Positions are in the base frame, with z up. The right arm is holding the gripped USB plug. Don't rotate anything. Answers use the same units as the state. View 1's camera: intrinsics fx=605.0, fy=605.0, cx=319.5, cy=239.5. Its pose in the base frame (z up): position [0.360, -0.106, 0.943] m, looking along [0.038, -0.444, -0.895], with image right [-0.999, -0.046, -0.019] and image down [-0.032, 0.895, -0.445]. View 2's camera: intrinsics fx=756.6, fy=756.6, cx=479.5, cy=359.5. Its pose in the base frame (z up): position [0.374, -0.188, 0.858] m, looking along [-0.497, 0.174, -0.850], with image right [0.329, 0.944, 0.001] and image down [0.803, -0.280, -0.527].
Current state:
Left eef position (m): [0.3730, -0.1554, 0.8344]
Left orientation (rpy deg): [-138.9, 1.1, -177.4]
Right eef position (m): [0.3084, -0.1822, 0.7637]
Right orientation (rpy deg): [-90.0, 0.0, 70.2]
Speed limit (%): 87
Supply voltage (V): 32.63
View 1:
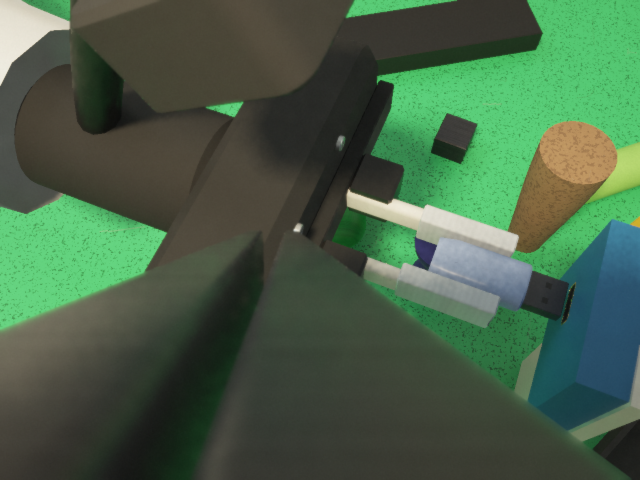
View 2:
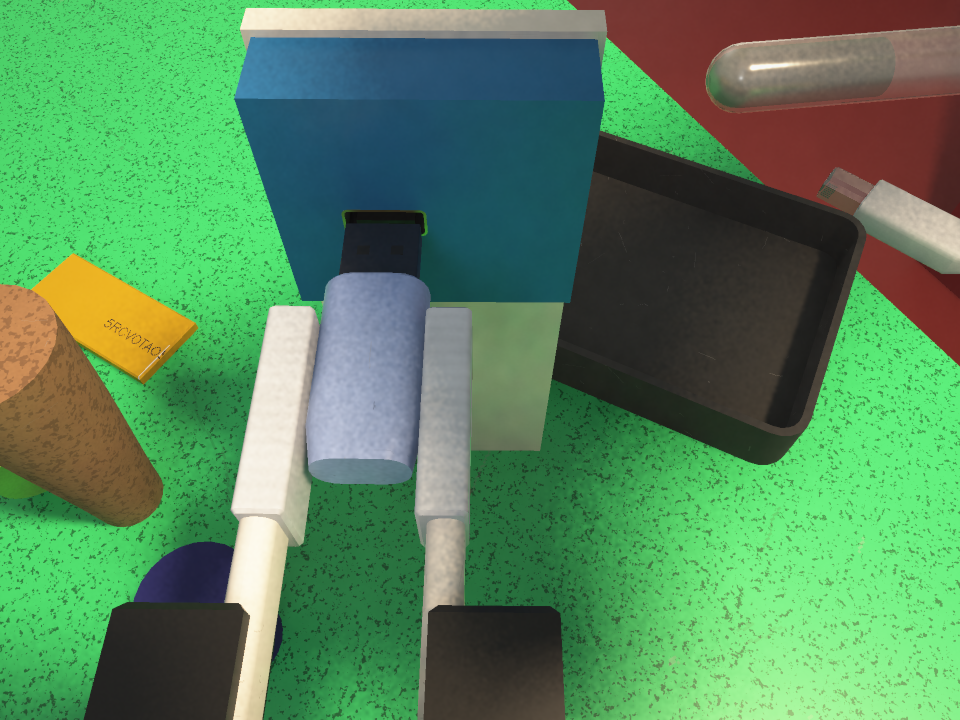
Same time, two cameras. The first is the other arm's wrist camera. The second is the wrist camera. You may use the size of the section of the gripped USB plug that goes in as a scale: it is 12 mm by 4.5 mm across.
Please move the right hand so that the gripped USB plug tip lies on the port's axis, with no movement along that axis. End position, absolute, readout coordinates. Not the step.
[0.3084, -0.1822, 0.7639]
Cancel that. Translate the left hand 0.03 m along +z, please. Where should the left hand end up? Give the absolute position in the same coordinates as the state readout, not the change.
[0.3730, -0.1554, 0.8644]
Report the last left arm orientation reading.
[-138.9, 1.1, -177.4]
